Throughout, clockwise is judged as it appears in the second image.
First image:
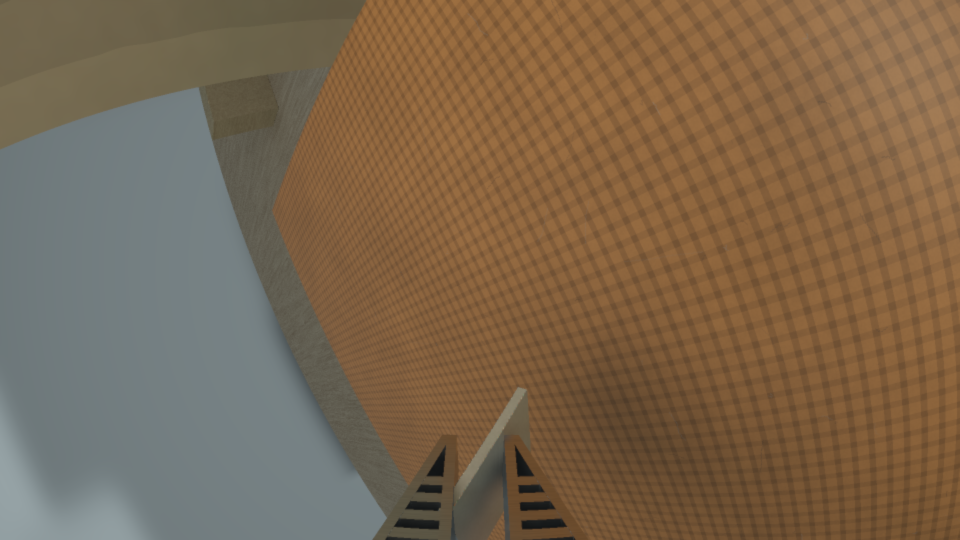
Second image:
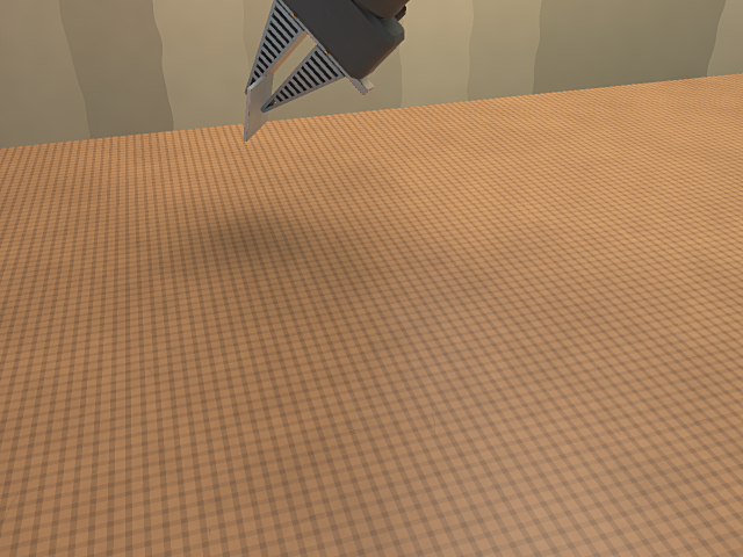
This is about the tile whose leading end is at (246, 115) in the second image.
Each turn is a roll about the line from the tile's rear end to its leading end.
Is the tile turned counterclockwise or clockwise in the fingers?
counterclockwise

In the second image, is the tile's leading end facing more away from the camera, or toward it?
toward

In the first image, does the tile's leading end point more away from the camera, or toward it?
away
